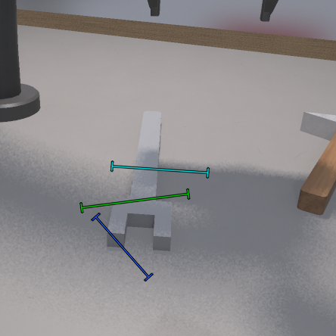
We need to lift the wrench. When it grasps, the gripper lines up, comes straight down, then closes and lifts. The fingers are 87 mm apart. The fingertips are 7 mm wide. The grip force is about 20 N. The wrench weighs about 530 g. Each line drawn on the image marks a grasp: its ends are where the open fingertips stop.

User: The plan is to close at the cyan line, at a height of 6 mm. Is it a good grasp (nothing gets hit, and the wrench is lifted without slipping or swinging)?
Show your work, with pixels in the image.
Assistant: Open fingertips: [112, 166] and [207, 172]
Way in: clear.
The fingers overlap it by 6 mm from their tips.
Width at the pads: 20 mm
Once gripped, the pads press on it head-on.
Weight: about 530 g
Center of mass: [146, 169], 1 mm horizontally from the middle of where it's gripped
The pads can hold that.
Answer: Yes.
